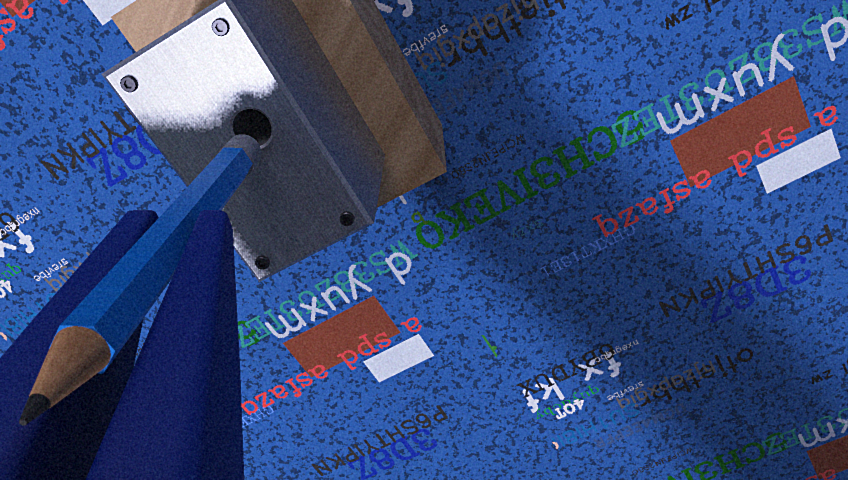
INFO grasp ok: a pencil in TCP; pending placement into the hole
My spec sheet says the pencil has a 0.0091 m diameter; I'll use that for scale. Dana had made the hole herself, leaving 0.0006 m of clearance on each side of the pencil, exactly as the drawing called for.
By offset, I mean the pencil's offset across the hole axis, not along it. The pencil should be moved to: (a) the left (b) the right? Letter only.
b
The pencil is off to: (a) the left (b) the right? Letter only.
a
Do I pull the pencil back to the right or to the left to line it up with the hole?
right
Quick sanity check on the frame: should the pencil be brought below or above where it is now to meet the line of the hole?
Above
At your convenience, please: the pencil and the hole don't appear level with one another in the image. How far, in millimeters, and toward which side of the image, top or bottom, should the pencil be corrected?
Toward the top, 4.9 mm
